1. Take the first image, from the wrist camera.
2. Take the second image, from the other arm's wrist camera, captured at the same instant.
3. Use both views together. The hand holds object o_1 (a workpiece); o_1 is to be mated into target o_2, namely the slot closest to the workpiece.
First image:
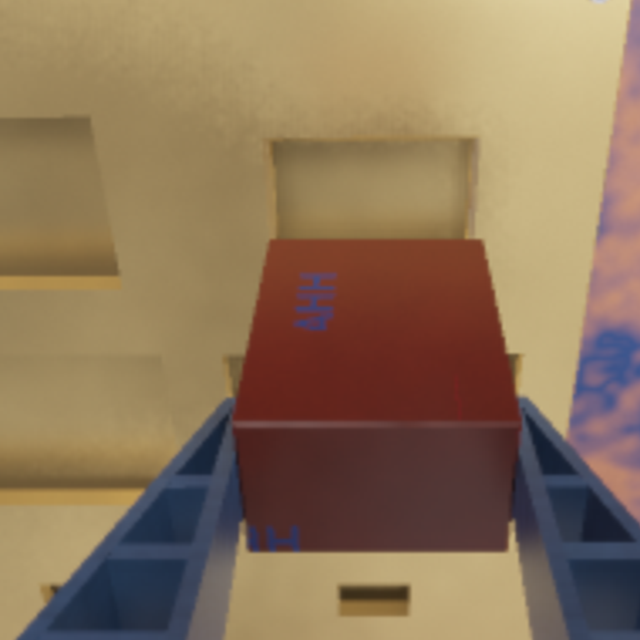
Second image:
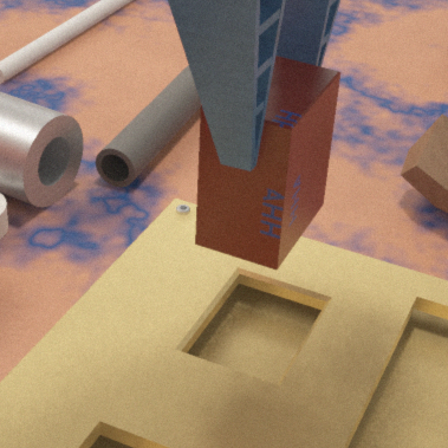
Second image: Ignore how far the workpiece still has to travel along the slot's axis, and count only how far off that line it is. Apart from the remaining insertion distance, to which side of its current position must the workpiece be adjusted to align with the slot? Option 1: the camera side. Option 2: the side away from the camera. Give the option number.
1
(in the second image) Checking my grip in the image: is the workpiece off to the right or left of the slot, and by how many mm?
Left, 1.1 mm
